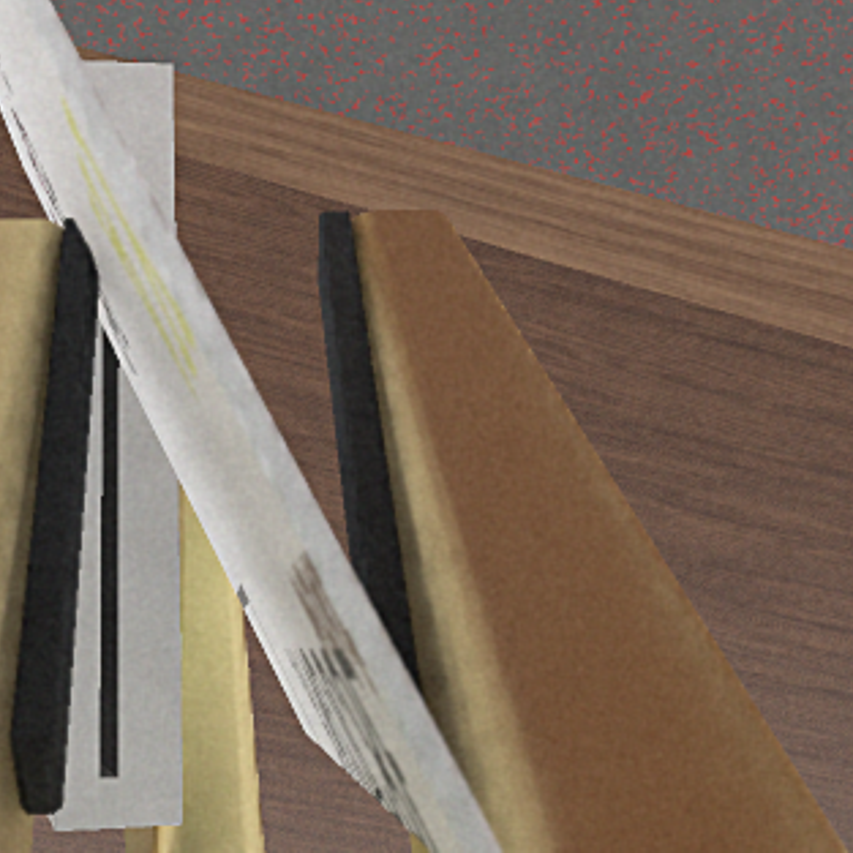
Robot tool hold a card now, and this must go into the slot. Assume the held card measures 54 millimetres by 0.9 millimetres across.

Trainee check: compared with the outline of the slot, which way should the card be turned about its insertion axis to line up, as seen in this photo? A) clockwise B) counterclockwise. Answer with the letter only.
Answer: A
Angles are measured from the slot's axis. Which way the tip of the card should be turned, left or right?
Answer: It should be turned to the left.
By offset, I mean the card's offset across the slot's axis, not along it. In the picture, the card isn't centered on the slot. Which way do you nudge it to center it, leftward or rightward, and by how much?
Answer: Leftward, 4.0 mm
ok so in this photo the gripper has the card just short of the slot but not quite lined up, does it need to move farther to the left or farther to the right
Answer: farther to the left
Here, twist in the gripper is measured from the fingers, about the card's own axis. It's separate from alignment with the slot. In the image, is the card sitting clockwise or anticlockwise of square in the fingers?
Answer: anticlockwise
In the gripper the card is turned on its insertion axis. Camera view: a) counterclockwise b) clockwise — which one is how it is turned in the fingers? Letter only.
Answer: a
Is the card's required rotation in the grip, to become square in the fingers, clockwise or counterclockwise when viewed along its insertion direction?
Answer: Clockwise
